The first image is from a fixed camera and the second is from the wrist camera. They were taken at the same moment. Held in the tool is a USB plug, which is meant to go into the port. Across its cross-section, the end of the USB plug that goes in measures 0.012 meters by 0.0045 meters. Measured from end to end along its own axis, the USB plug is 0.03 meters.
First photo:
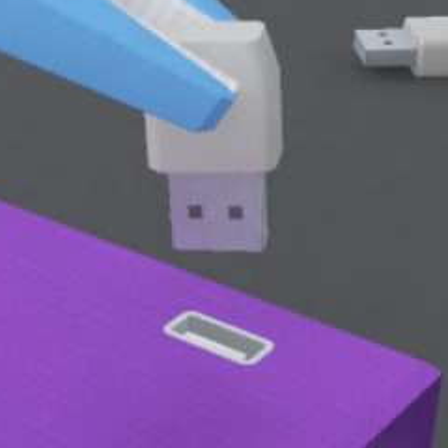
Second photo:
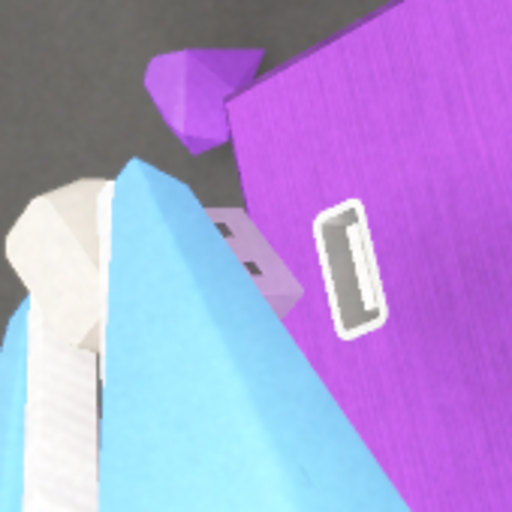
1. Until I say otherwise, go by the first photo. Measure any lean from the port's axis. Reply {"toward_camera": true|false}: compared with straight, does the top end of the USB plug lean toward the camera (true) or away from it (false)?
{"toward_camera": false}
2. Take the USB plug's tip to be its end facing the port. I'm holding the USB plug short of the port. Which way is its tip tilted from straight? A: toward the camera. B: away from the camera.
A
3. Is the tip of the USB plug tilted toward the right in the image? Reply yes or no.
yes
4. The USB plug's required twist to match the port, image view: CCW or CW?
CW
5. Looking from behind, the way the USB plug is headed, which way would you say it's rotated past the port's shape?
Counterclockwise.
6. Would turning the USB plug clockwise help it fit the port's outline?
Yes.
